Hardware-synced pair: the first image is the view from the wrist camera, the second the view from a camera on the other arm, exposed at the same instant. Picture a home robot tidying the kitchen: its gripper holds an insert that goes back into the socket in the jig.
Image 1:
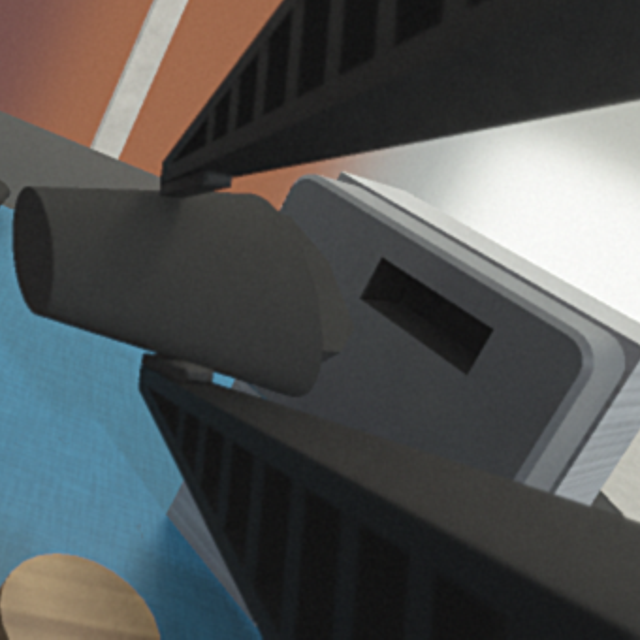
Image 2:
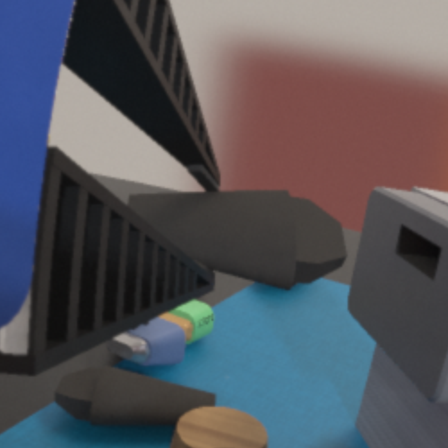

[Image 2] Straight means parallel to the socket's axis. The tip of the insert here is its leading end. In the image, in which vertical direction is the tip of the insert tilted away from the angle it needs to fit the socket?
Down
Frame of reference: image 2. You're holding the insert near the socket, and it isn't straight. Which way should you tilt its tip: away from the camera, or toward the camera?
away
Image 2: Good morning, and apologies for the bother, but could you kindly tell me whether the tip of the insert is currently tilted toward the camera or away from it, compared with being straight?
Toward
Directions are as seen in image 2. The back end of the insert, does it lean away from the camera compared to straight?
Yes
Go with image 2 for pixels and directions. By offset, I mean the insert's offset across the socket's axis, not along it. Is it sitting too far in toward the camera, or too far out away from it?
Too far out away from it
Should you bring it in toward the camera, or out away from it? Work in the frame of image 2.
In toward the camera
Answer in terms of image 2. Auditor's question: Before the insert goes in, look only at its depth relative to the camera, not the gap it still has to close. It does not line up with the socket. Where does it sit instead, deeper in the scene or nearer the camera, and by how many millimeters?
Deeper in the scene, 6.9 mm
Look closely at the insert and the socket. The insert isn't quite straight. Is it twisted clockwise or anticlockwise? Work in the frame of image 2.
clockwise
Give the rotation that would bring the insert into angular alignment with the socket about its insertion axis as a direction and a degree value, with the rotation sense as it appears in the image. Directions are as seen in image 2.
anticlockwise 31 deg
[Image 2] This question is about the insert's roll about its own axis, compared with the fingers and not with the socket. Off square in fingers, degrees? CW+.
-31°
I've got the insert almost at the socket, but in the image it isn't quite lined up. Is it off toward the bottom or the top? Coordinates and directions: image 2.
bottom
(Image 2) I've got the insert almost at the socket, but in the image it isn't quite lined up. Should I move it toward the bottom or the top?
top
